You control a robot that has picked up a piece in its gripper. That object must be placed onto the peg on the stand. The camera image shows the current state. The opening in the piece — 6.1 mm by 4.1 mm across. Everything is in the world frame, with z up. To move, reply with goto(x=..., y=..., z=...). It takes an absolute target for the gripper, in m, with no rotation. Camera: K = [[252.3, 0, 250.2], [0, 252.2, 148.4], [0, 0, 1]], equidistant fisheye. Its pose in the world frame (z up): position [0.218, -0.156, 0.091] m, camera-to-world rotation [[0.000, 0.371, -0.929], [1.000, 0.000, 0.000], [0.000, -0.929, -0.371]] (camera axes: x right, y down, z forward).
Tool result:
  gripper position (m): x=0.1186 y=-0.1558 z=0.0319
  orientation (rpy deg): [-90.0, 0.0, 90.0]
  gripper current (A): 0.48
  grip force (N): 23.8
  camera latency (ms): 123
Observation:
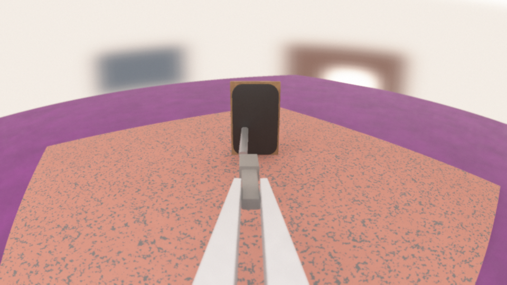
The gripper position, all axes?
x=0.1186 y=-0.1558 z=0.0319
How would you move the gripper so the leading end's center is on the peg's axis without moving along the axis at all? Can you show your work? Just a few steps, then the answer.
Now at x=0.1186 y=-0.1558 z=0.0319
Move by x=0.0000 y=-0.0037 z=-0.0003
x: 0.1186 + 0.0000 = 0.1186
y: -0.1558 - 0.0037 = -0.1595
z: 0.0319 - 0.0003 = 0.0316
Answer: goto(x=0.1186, y=-0.1595, z=0.0316)
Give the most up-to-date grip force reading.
23.8 N
